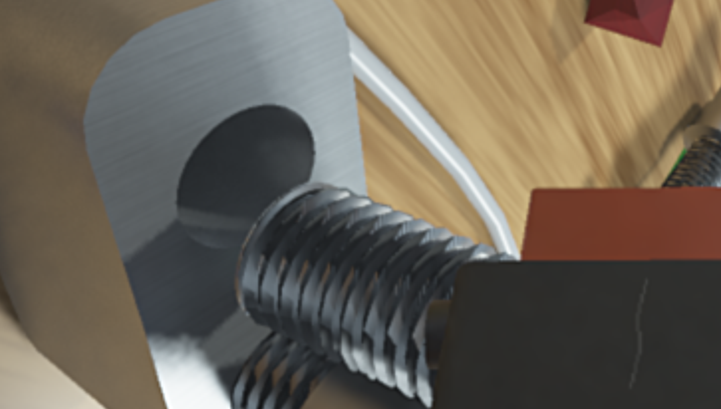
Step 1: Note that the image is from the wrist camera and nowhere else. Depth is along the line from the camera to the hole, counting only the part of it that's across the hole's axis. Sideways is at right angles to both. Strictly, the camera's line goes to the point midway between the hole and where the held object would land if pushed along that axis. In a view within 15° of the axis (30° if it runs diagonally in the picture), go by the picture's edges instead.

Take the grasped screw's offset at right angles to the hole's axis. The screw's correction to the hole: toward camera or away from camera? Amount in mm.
Toward camera, 5.9 mm.
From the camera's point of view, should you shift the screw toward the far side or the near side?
The near side
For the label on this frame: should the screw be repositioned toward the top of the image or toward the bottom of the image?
Top
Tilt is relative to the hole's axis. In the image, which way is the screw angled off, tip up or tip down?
Tip down
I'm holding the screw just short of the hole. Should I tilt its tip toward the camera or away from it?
Away from the camera.
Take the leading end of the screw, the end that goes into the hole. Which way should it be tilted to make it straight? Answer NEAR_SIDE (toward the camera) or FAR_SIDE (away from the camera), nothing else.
FAR_SIDE
